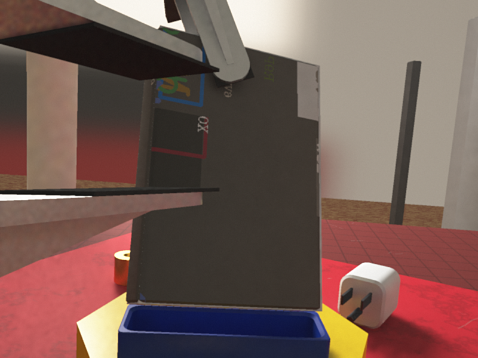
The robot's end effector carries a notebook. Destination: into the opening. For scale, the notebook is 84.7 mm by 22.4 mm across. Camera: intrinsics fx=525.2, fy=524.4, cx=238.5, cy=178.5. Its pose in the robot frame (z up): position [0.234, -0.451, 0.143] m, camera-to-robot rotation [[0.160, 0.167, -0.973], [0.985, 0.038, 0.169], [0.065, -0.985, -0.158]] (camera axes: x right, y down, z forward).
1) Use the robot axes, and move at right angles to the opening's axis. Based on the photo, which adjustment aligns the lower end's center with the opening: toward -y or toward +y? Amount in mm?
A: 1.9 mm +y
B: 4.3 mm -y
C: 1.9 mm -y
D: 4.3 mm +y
A
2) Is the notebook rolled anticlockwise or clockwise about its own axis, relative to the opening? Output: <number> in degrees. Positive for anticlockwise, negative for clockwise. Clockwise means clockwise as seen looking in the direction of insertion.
+20
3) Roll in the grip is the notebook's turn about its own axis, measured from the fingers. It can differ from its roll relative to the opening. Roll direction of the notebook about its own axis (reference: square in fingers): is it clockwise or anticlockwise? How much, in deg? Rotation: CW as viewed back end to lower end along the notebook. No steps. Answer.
20° anticlockwise
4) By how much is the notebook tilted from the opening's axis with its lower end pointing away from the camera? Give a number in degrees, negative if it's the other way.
-24
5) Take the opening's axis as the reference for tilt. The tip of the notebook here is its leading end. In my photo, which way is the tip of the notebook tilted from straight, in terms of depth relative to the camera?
Toward the camera
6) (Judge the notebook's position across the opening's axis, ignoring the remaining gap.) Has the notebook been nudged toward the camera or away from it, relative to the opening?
Toward it
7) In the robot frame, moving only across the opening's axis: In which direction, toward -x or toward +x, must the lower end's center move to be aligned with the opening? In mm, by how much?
13.8 mm -x
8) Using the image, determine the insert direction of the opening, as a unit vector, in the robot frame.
[0.00, 0.00, -1.00]
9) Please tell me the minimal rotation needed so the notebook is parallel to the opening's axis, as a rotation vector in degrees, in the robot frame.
[2, 24, 0]
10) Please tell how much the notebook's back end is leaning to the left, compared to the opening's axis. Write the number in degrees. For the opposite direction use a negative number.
+2
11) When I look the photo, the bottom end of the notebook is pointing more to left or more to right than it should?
right
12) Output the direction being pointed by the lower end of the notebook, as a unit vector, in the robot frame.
[0.41, -0.04, -0.91]
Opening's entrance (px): x=224, y=320
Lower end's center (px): x=226, y=307
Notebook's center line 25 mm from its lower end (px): x=228, y=250
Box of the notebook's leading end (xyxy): [125, 303, 321, 311]
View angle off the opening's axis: 66°
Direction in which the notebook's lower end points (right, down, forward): [-0.03, 0.97, -0.26]
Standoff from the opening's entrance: 12.3 mm
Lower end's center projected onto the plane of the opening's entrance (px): x=224, y=334
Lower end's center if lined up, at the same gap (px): x=226, y=295
